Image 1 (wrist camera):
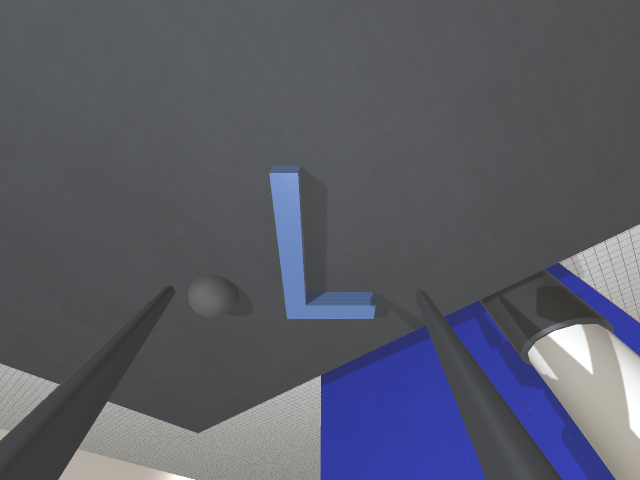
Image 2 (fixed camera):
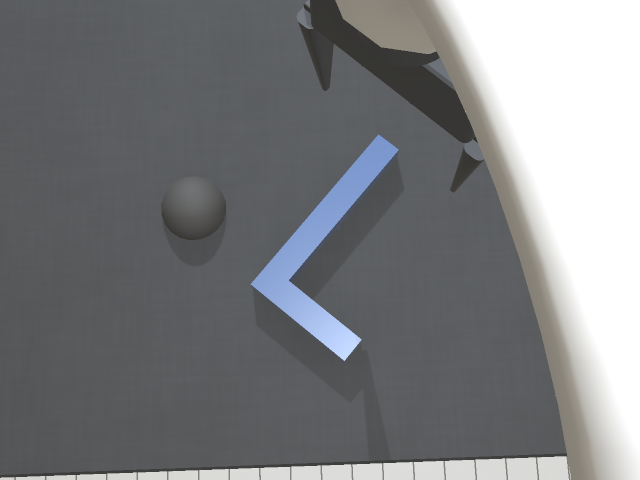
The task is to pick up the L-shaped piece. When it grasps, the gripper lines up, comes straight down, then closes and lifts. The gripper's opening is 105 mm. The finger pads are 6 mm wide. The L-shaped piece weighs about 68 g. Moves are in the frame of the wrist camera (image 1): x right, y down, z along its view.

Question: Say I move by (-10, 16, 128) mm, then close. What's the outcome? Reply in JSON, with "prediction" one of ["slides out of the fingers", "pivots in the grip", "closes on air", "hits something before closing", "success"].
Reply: {"prediction": "success"}

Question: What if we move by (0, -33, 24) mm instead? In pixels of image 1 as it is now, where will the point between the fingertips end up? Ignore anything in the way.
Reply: (299, 220)

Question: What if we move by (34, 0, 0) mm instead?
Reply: (373, 291)
